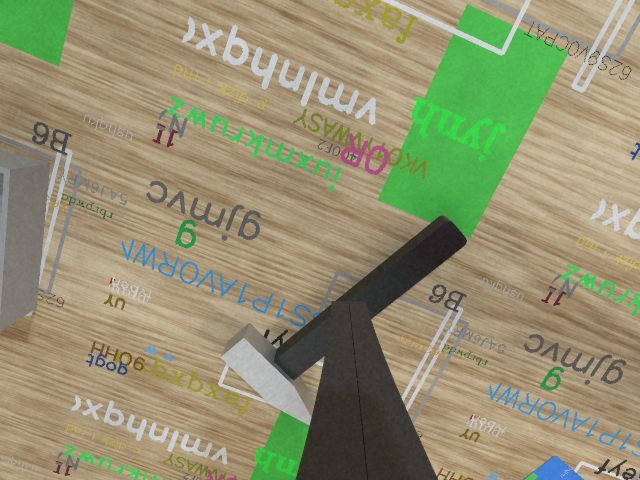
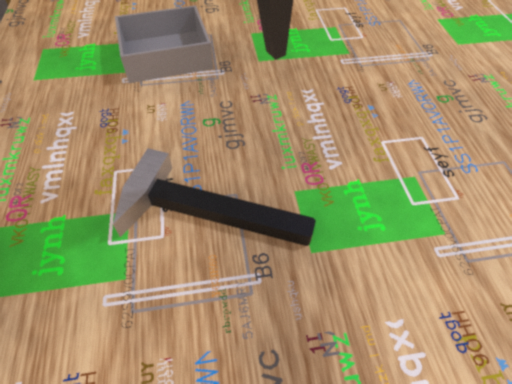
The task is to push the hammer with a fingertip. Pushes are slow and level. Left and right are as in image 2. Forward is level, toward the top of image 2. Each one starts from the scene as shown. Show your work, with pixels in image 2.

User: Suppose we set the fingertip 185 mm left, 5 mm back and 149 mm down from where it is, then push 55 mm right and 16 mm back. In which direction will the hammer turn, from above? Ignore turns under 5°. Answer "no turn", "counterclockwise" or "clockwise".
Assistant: Center of mass: [152, 187]
Path: [103, 173] to [150, 185]
The line of the push goes through the center of mass.
That leaves almost no lever to turn it.
Answer: no turn

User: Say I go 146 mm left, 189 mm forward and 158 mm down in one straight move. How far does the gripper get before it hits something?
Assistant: Path of the gripper's tip: [275, 54] to [165, 74]
Height above the table: 164 mm to 6 mm
After 278 mm, a finger hits the tray at [164, 49].
Answer: About 278 mm

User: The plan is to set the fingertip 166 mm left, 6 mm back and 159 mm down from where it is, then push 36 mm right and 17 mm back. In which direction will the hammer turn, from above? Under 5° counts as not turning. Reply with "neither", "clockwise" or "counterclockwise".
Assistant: Center of mass: [152, 187]
Path: [123, 180] to [152, 191]
Looking along the push, its line passes 1 mm right of the center of mass.
That leaves almost no lever to turn it.
Answer: neither

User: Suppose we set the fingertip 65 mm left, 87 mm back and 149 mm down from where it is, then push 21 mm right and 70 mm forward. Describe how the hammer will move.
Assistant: Center of mass: [152, 187]
Path: [204, 239] to [228, 183]
Looking along the push, its line passes 79 mm right of the center of mass.
Pushing on the right turns it counterclockwise.
Answer: It slides, and turns counterclockwise by about 30° (seen from above).

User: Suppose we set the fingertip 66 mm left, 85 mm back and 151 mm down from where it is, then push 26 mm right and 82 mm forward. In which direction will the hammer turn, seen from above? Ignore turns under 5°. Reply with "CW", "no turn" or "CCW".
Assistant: Center of mass: [152, 187]
Path: [204, 238] to [233, 174]
Looking along the push, its line passes 78 mm right of the center of mass.
Pushing on the right turns it counterclockwise.
Answer: CCW

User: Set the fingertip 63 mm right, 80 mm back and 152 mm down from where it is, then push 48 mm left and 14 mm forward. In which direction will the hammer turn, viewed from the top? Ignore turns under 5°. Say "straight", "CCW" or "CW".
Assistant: Center of mass: [152, 187]
Path: [331, 235] to [284, 222]
Looking along the push, its line passes 2 mm left of the center of mass.
That leaves almost no lever to turn it.
Answer: straight
